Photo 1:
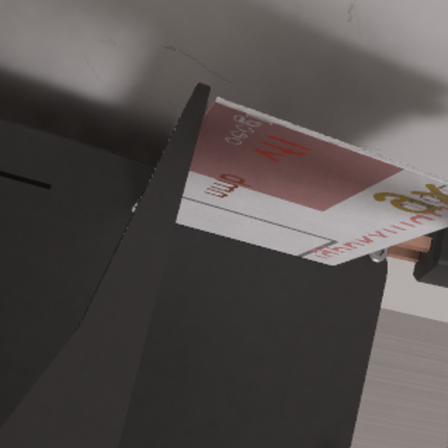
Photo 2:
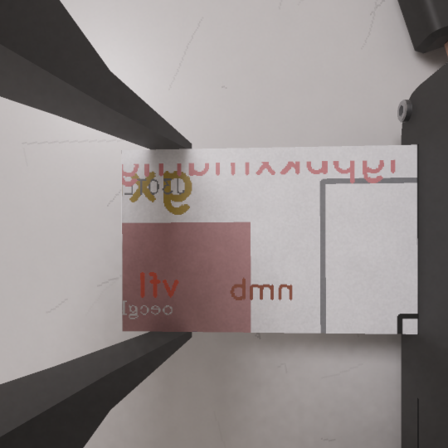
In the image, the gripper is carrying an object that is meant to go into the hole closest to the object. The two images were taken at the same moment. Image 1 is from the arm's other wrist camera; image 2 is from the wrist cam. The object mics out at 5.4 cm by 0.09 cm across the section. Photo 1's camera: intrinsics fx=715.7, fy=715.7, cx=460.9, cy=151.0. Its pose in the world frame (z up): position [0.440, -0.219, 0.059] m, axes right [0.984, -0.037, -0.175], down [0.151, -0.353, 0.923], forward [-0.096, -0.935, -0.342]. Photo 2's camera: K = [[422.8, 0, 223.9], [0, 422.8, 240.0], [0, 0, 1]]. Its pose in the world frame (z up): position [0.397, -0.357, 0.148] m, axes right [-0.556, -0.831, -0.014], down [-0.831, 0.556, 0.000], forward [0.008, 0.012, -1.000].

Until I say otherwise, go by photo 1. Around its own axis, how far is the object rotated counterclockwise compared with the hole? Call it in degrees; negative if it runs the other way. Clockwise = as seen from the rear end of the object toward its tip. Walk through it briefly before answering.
Across its tip, its midline runs from (138, 210) to (328, 263)
Matched to the hole, that would run from (138, 210) to (328, 263)
So it's rolled about 0°
Answer: 0
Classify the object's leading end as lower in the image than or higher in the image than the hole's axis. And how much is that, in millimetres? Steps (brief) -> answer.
Tip at (238, 238), hole at (239, 238)
Gap along the axis ≈ 0.3 mm
Pushed straight in, it lands at (238, 238)
Its miss has a component of 0.4 px up in the image
Scale that way ≈ 3.79 px/mm
Offset = 0.4 / 3.79 = 0.1 mm
Answer: Higher, 0.1 mm
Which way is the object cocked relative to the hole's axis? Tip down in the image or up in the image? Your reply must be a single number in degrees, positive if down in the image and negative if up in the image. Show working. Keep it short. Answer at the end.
Tip at (238, 238)
50 mm back along its center line: (303, 200)
If it were straight, that would be at (301, 212)
The difference has a component of 10.1 px up in the image
At about 4.85 px/mm, that's 10.1 / 4.85 = 2.1 mm
Its rear end leans asin(2.1 / 50) = 2° that way, so its tip points down in the image
Answer: 2
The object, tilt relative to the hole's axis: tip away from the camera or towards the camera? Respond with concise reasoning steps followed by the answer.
If it were straight, the object would be seen about 15° from end-on
It's seen about 17° from end-on
Its rear end leans 17 - 15 = 2° away from the camera, so its tip points towards the camera
Answer: Towards
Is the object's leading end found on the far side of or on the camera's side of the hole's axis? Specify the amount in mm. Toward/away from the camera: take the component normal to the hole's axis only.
0.0 mm
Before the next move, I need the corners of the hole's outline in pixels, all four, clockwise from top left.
(137, 208), (330, 261), (329, 265), (135, 213)
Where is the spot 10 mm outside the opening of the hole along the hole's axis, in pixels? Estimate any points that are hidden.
(249, 234)
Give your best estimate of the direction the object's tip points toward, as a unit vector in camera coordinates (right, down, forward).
[-0.52, 0.26, 0.81]
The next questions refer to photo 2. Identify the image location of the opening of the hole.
(418, 239)
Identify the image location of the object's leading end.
(417, 239)
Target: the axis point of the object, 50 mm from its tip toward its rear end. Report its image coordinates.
(242, 240)
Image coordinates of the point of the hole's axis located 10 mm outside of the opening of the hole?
(383, 239)
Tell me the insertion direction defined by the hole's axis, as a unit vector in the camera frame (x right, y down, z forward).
[1.00, 0.00, -0.01]
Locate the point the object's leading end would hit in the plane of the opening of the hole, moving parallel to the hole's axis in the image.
(418, 239)
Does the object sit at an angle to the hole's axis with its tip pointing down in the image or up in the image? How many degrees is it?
0°
